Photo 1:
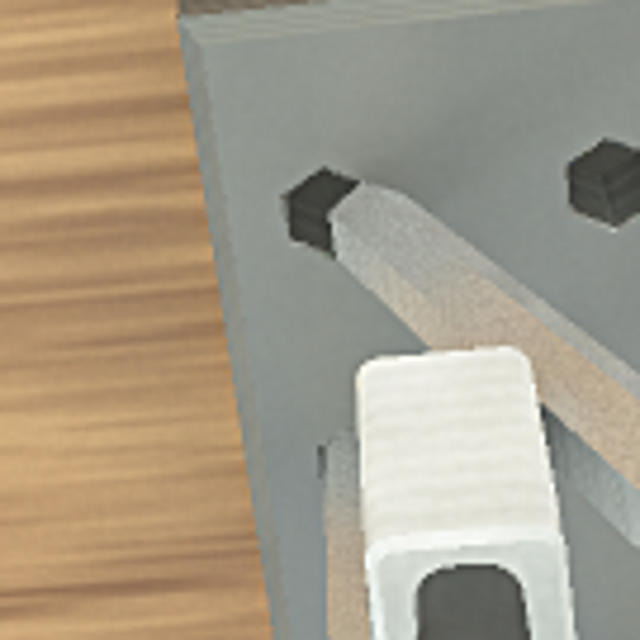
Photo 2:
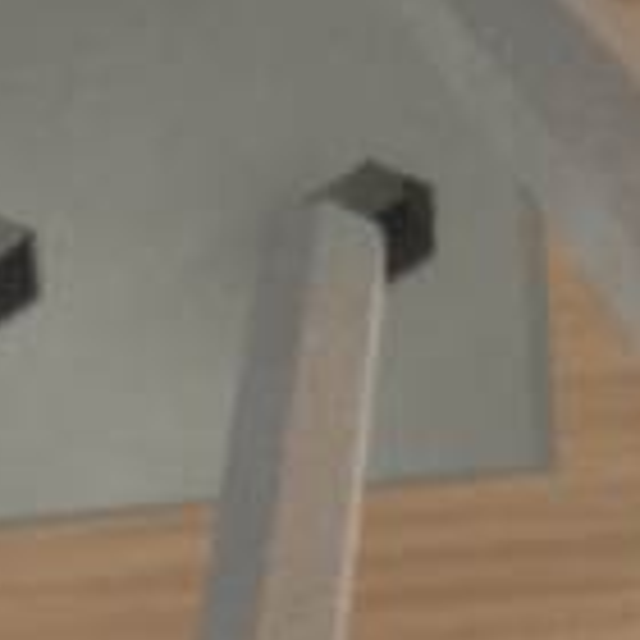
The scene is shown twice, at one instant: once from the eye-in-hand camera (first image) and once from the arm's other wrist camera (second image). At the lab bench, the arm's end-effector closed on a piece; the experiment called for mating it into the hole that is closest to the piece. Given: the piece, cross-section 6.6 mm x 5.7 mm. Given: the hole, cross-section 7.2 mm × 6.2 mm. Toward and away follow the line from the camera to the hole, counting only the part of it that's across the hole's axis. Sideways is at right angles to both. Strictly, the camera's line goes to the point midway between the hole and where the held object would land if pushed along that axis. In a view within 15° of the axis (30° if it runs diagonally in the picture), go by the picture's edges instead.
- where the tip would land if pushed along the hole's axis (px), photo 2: [318, 232]
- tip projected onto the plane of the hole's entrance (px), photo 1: [368, 211]
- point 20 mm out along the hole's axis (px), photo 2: [469, 395]
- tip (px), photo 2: [325, 246]
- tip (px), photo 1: [369, 224]
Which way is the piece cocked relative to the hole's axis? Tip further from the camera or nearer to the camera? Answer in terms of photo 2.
nearer
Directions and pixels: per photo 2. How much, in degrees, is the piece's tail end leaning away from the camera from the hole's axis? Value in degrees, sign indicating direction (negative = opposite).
+6
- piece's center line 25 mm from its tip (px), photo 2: [278, 586]
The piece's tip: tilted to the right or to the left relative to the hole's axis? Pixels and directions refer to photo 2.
right
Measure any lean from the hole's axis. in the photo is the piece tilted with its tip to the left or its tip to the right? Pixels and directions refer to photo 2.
right
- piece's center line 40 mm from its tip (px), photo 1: [583, 408]
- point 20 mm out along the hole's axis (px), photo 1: [335, 371]
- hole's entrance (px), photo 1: [329, 214]
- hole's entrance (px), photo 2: [373, 227]
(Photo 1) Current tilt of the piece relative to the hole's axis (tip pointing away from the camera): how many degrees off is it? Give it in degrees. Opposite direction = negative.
+15
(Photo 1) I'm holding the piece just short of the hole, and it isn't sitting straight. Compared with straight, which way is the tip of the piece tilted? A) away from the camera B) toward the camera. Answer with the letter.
A
